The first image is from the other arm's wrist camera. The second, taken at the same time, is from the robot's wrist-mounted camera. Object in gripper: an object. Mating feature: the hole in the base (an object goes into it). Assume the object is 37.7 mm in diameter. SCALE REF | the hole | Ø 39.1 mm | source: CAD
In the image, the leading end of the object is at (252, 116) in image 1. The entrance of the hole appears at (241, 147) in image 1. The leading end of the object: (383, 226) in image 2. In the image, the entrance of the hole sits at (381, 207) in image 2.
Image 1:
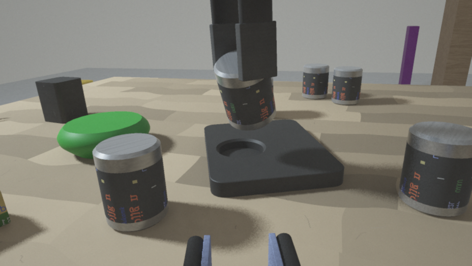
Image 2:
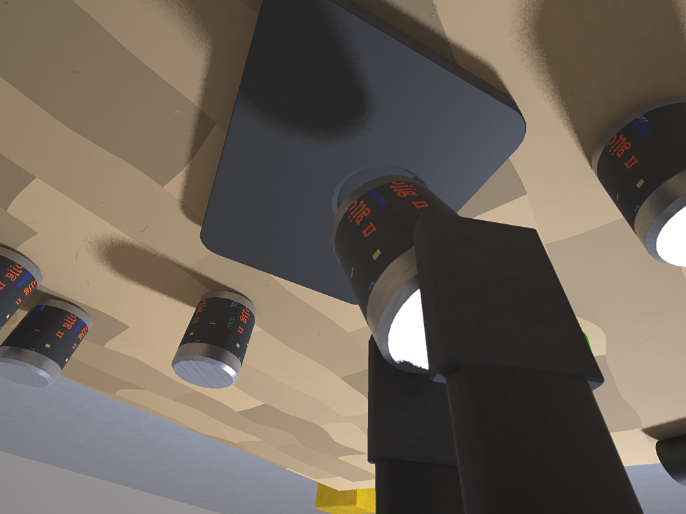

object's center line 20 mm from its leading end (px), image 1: (247, 95)
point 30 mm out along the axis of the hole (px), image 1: (240, 113)
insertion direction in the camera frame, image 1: [0.03, 0.94, 0.34]
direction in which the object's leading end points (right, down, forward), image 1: [0.21, 0.73, 0.65]
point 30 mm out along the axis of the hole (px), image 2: (379, 257)
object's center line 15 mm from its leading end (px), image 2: (400, 248)
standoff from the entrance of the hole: 31.9 mm
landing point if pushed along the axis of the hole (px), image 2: (384, 173)
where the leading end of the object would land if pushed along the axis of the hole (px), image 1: (252, 153)
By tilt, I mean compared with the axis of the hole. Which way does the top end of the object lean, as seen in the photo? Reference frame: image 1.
Left
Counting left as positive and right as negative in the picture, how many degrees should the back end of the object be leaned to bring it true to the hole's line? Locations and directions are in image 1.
-10°
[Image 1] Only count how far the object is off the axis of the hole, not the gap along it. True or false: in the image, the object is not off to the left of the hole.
True
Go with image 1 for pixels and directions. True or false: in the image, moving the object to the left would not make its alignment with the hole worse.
True
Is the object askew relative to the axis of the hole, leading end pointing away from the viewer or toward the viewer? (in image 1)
away
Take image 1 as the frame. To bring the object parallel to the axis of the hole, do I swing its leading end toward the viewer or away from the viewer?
toward
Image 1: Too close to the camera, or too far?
Too close.
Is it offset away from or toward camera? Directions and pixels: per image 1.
Toward
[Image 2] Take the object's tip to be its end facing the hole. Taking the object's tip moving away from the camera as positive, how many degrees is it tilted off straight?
11°
